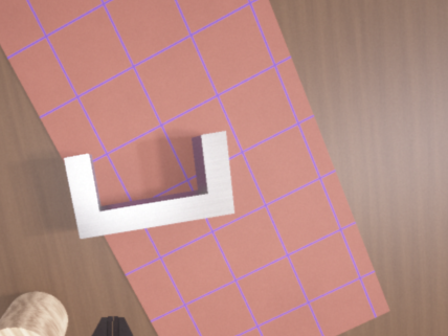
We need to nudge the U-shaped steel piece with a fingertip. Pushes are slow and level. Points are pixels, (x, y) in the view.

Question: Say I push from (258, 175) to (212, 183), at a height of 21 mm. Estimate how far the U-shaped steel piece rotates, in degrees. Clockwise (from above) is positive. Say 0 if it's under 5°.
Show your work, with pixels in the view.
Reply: In the view, it goes mostly left.
The center of mass is at (150, 195).
The push's line passes through the center of mass.
Pushing left, through the center of mass, slides it with almost no turn.
Answer: 0
